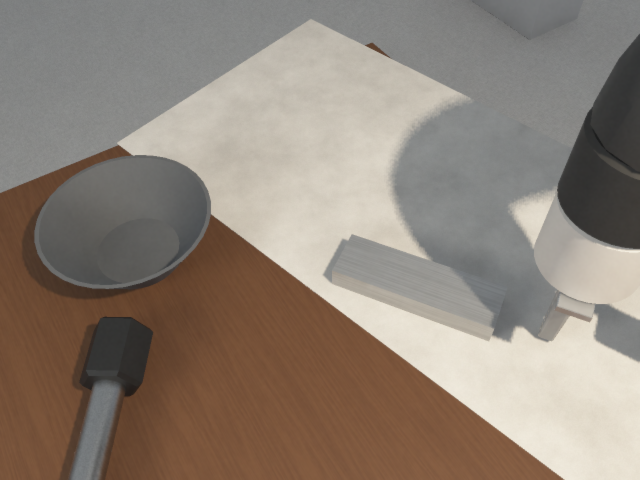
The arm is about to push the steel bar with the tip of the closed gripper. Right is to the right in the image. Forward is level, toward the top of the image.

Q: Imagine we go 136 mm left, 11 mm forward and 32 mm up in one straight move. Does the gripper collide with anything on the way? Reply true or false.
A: true
